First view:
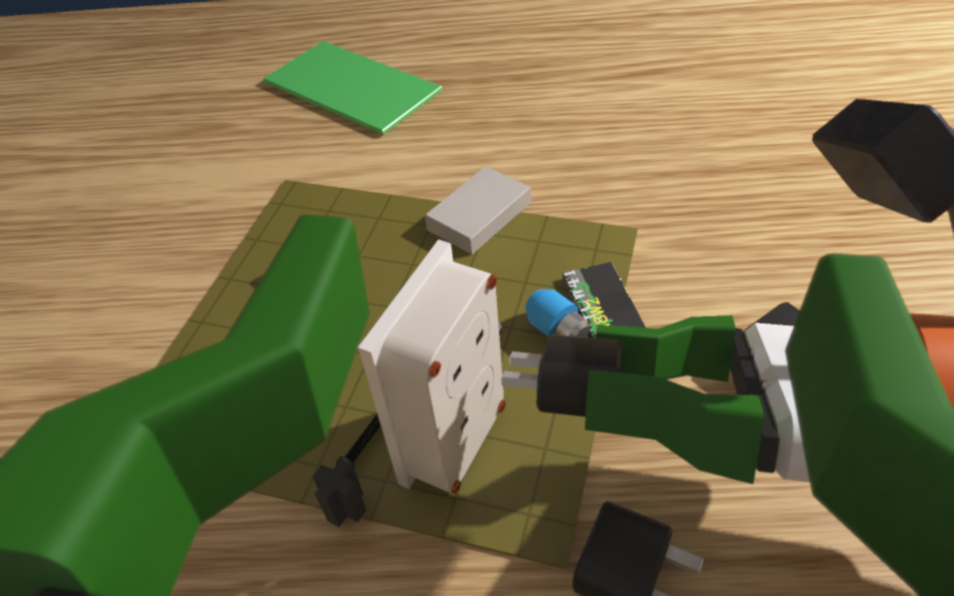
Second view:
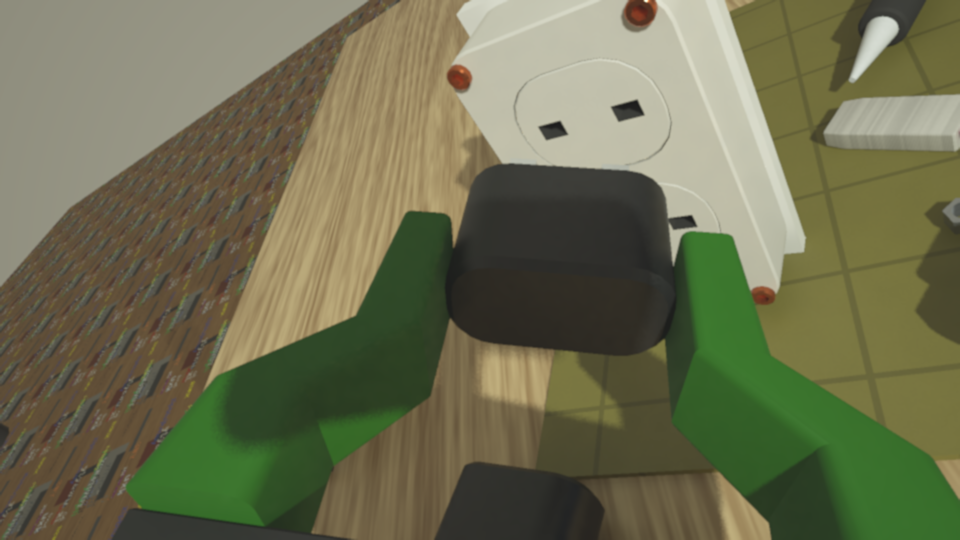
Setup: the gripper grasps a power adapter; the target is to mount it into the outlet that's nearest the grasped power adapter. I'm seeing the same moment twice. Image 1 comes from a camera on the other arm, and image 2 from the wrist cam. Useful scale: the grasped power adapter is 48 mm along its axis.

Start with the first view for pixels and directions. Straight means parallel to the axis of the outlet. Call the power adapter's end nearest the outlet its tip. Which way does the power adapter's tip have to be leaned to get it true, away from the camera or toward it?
Away
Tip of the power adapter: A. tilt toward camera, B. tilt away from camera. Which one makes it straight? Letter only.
B
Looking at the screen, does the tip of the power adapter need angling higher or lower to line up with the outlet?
Higher
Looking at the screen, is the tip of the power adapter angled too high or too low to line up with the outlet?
Too low
